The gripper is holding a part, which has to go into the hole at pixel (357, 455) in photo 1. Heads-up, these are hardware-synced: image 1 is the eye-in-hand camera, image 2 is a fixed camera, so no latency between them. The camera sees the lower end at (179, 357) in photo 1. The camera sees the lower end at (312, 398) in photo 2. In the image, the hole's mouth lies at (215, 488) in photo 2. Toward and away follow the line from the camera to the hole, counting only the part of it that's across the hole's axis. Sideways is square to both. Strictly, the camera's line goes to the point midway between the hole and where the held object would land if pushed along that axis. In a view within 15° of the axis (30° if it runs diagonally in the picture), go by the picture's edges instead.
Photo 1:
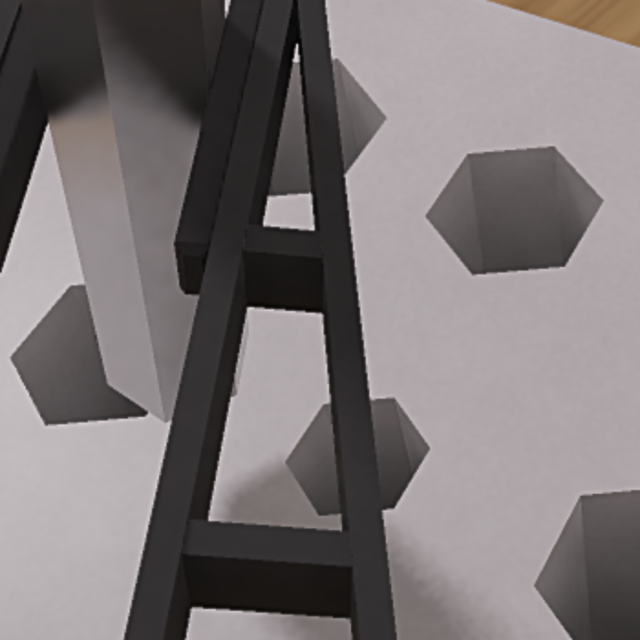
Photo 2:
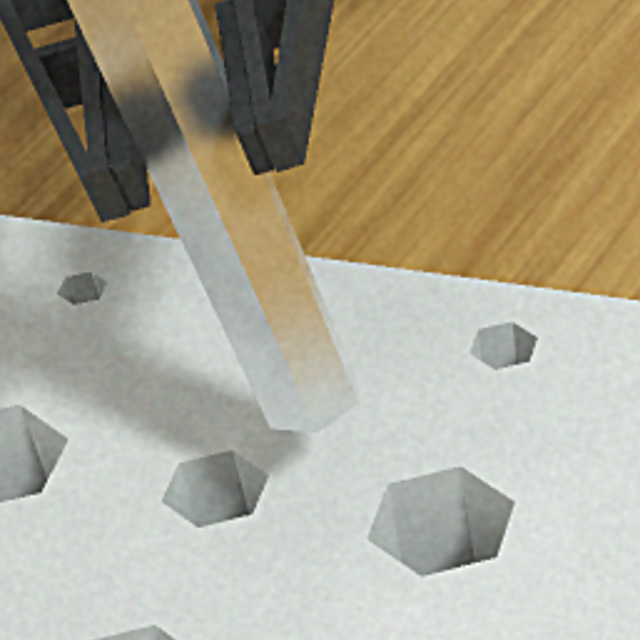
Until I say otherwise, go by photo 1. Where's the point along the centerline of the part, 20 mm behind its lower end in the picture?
(155, 193)

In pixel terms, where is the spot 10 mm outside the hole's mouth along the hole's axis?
(337, 381)

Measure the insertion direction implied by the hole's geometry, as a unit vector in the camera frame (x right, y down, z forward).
[0.03, 0.68, 0.73]

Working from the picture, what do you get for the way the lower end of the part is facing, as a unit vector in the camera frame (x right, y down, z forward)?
[-0.14, 0.62, 0.77]

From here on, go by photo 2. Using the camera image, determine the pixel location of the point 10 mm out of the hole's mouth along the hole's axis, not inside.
(194, 414)

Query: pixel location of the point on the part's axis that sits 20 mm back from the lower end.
(236, 229)

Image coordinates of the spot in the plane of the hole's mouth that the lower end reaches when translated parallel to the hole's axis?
(329, 479)

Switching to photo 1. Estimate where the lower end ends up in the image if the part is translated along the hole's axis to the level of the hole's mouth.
(212, 438)

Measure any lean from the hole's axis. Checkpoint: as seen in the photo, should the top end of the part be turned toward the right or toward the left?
left

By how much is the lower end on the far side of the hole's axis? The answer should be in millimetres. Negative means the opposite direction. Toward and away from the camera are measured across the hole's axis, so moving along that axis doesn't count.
+6

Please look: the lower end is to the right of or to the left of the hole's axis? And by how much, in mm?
9 mm left

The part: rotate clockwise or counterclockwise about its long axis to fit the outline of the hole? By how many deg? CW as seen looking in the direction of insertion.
24° clockwise

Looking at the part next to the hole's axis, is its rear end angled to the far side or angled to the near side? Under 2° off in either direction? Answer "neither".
Near side

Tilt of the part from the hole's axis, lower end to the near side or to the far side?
Far side

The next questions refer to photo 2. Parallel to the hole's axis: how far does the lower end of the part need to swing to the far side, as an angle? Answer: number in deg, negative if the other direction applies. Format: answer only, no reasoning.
+5

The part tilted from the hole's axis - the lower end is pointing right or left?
Right

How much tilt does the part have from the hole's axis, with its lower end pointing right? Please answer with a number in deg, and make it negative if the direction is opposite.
+9
